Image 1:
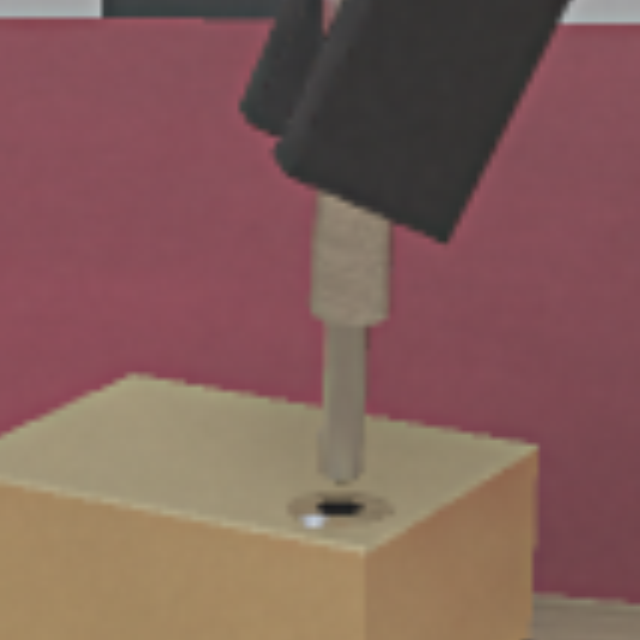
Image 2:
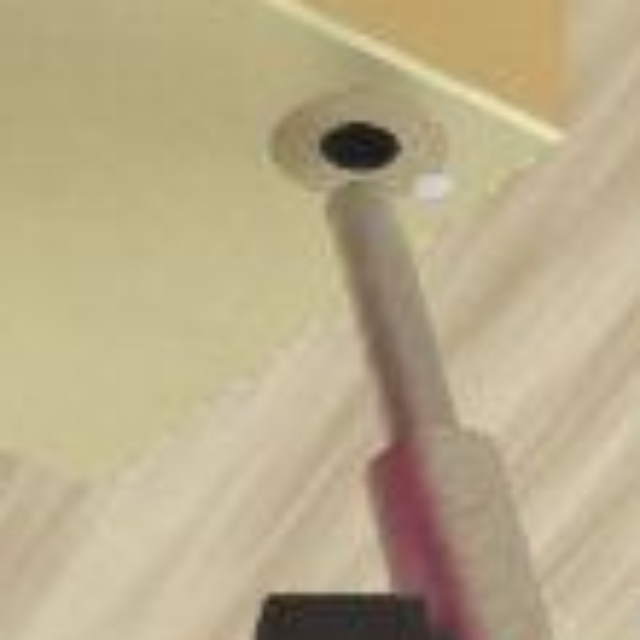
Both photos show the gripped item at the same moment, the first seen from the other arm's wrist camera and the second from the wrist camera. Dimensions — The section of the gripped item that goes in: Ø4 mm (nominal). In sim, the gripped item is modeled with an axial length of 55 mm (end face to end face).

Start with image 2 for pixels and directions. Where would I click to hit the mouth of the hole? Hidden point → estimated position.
(359, 146)
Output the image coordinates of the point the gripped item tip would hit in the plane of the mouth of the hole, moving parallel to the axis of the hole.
(359, 146)
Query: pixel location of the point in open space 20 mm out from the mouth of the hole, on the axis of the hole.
(348, 452)
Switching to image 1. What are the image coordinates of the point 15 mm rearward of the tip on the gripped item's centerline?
(348, 335)
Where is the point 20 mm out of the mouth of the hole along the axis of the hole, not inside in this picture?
(342, 302)
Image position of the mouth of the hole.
(339, 508)
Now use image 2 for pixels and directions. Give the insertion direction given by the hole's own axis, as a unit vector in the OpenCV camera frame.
[0.00, -0.87, 0.49]
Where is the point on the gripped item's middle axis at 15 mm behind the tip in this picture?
(418, 420)
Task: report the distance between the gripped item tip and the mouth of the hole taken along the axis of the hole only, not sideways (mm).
3.4
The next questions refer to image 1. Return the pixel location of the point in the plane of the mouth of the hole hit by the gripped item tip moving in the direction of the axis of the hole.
(340, 508)
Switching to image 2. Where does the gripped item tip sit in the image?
(357, 195)
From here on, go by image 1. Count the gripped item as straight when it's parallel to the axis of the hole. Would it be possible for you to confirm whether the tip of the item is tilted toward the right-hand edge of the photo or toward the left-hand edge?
It is tilted toward the left-hand edge.
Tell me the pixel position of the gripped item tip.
(340, 474)
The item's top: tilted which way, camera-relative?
Toward the camera.
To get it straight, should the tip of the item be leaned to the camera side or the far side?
Lean it 13.9° to the camera side.
